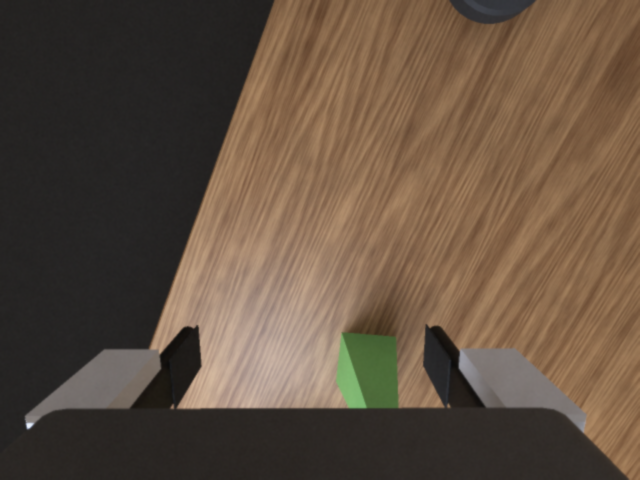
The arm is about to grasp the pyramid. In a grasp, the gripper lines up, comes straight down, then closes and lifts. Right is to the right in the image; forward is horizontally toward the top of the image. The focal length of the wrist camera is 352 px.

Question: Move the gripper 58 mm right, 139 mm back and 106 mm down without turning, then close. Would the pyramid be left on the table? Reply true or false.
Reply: false

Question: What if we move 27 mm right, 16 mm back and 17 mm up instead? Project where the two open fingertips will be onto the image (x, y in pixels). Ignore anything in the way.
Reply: [266, 413] and [515, 412]

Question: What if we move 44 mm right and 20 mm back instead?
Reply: [315, 393] and [532, 393]

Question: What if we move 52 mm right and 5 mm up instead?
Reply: [339, 352] and [571, 351]

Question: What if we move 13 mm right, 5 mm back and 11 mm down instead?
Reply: [242, 343] and [447, 342]

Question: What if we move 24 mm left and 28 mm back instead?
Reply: [144, 410] and [359, 409]

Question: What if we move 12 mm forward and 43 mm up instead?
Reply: [140, 387] and [475, 386]

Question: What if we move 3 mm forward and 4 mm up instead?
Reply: [195, 345] and [428, 344]

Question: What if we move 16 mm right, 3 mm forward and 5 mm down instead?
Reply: [244, 333] and [462, 333]
